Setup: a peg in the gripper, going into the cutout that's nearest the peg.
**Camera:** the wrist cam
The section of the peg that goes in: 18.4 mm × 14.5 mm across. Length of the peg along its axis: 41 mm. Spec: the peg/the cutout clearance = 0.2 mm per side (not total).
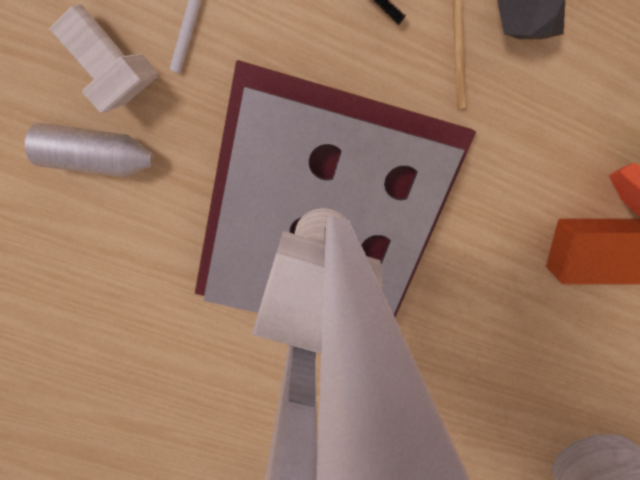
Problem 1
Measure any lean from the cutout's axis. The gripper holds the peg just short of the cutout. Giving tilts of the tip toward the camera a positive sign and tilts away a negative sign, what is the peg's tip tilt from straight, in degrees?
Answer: +3°

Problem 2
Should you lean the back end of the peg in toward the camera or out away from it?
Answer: toward

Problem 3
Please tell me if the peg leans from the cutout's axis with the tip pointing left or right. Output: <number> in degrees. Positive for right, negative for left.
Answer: 4

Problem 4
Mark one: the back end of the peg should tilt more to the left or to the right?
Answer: right

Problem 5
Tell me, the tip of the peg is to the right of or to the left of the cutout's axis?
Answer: left
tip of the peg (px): [323, 234]
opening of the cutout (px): [327, 162]
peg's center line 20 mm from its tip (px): [319, 267]
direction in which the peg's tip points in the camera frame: [0.07, -0.49, 0.87]
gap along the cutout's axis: 83.9 mm
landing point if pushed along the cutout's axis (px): [322, 162]
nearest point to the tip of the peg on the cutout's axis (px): [331, 234]
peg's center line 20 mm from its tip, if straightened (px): [324, 264]
